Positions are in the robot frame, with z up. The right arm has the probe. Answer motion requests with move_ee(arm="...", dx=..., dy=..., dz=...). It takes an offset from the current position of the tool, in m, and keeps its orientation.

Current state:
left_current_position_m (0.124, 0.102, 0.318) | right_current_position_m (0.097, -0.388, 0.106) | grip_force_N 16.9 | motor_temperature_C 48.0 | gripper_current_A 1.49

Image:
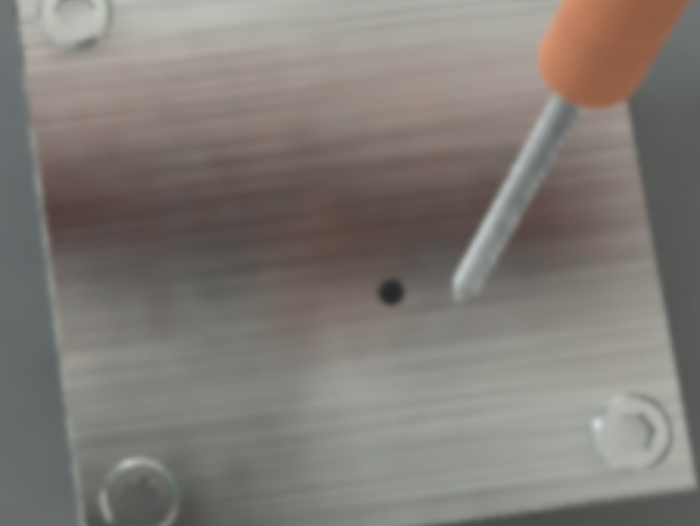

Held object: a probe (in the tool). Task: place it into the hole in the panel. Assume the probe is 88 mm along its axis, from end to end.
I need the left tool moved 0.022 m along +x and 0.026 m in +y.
move_ee(arm="left", dx=0.022, dy=0.026, dz=0.000)
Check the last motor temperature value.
48.0 C
